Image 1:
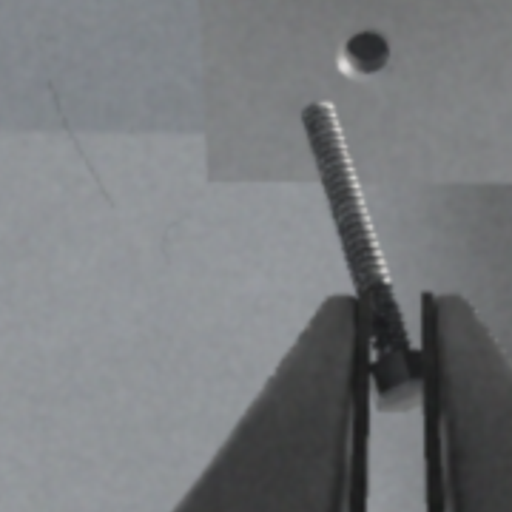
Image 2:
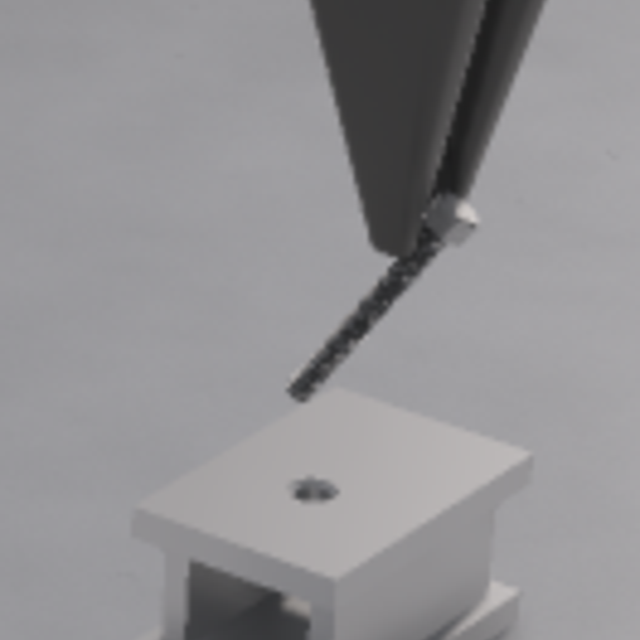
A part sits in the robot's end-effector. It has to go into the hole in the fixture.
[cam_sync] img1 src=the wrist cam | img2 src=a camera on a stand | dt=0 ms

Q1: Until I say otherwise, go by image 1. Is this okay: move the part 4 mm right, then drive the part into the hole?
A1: Not yet. Swing the part's back end 19° left and 30° towards the camera, pivoting on its tip. Then make that move, and guide it straight in.
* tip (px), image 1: (317, 109)
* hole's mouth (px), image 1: (366, 55)
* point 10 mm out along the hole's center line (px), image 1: (365, 101)
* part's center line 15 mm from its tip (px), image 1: (365, 263)
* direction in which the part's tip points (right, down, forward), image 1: [-0.28, -0.80, 0.53]
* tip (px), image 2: (295, 394)
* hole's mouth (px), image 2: (312, 490)
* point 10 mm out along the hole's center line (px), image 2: (318, 404)
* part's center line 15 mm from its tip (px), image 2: (387, 291)
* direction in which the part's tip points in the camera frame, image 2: [-0.57, 0.66, 0.49]
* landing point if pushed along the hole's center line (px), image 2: (288, 502)
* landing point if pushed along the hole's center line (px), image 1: (323, 51)

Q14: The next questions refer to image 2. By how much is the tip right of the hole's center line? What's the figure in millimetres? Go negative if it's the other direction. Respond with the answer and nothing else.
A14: -2
